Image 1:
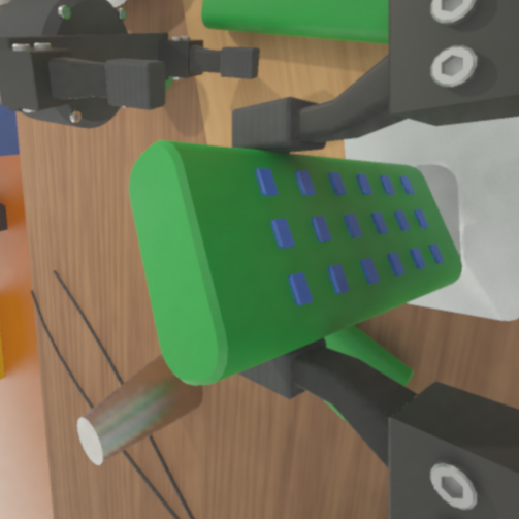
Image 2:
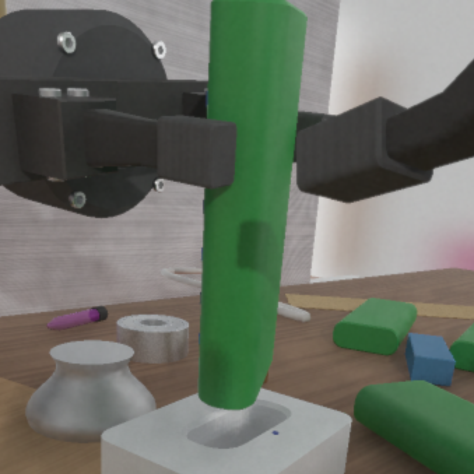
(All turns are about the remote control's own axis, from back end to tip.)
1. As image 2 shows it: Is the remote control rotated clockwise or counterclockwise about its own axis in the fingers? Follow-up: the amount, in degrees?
22 degrees counterclockwise
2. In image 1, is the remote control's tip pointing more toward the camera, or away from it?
away
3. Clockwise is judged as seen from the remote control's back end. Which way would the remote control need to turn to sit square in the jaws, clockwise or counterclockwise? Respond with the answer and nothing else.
clockwise
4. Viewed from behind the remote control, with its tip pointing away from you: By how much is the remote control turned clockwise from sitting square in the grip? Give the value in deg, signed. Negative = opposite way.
-22
